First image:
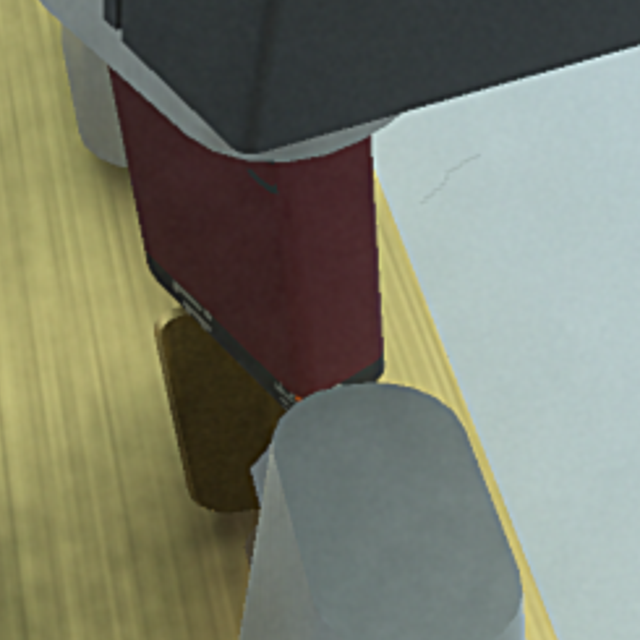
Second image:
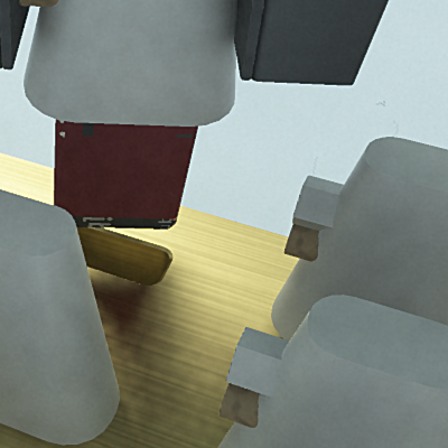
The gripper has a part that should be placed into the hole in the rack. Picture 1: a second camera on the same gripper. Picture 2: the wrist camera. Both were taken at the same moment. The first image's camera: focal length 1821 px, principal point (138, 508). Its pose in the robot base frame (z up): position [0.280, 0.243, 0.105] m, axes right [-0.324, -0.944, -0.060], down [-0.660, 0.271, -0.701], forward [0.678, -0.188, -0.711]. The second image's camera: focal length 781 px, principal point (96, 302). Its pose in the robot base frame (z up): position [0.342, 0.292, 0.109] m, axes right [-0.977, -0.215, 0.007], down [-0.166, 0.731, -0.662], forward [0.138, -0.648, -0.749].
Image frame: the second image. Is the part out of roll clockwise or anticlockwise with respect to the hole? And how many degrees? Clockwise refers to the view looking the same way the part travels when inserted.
Anticlockwise, 25 deg
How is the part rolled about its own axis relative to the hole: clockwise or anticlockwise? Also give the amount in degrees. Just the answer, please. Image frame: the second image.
Anticlockwise, 25 deg
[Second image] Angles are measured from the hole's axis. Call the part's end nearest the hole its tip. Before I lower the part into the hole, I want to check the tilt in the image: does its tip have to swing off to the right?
Yes
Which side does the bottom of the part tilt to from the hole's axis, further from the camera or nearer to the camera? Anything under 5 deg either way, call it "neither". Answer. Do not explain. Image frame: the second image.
Further
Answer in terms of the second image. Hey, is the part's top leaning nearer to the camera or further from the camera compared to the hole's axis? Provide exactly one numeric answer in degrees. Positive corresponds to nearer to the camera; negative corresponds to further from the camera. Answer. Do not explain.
8
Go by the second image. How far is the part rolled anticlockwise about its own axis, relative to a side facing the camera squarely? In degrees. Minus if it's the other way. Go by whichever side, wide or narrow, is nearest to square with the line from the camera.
7
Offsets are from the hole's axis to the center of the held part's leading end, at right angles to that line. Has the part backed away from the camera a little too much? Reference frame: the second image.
Yes
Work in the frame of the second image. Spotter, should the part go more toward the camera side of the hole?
Yes
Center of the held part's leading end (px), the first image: (262, 322)
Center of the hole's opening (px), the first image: (236, 399)
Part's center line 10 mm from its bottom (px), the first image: (245, 194)
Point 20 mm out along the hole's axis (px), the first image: (228, 116)
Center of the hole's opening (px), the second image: (105, 250)
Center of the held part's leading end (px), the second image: (114, 211)
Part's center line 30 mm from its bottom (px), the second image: (137, 26)
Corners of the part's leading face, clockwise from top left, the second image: (56, 194), (170, 197), (173, 229), (55, 226)
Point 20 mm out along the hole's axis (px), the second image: (107, 133)
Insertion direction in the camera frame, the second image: [-0.01, 0.66, 0.75]
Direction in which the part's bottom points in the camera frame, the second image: [-0.06, 0.55, 0.83]
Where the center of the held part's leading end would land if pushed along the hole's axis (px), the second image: (113, 244)
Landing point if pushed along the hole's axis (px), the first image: (263, 401)
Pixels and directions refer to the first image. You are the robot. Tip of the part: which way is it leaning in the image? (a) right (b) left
a
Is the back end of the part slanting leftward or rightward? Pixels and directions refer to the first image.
It slants leftward.
